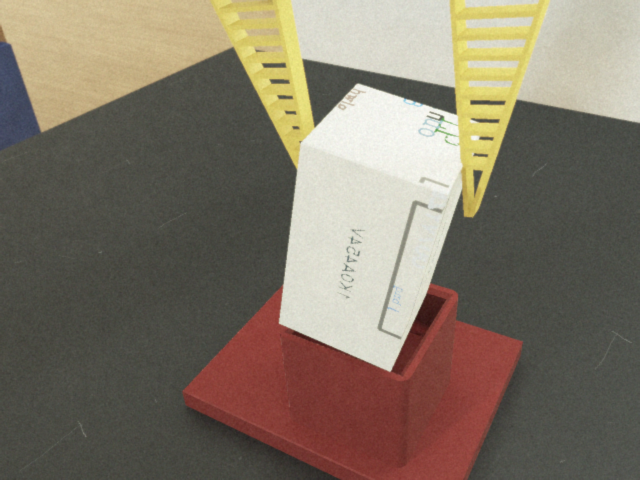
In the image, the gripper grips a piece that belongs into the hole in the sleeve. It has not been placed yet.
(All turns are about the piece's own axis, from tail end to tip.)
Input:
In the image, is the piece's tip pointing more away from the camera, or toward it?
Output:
away
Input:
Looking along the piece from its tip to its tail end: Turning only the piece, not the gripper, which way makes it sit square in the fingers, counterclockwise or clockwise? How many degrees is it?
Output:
6 degrees counterclockwise
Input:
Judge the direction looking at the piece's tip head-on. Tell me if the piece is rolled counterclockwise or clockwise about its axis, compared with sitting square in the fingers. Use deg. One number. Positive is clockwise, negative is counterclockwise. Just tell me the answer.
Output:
6
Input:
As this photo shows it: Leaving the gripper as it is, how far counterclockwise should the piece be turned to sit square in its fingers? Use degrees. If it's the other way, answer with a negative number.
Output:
-6
